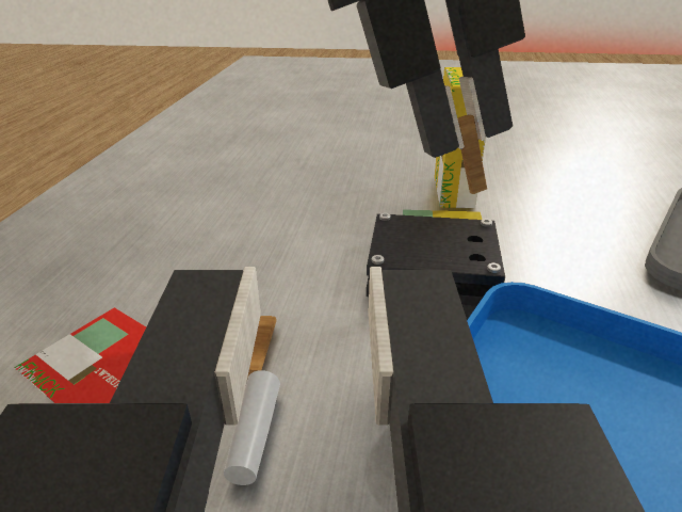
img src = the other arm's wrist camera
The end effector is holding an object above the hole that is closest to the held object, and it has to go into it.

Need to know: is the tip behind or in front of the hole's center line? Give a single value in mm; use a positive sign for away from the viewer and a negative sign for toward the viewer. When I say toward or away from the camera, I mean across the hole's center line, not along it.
-1.5
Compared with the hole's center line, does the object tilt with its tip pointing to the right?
Yes
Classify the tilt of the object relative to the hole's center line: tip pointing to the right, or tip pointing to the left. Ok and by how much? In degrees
16.8 degrees right
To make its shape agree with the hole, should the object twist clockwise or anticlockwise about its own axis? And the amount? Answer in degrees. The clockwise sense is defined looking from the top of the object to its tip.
Unclear from this view: somewhere between 41.0 degrees clockwise and 12.0 degrees clockwise. A closer look or another angle would help.
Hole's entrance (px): (477, 258)
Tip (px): (478, 190)
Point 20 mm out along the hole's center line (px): (482, 226)
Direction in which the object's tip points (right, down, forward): [0.31, 0.82, 0.49]
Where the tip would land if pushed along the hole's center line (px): (468, 258)
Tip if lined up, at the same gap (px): (488, 189)
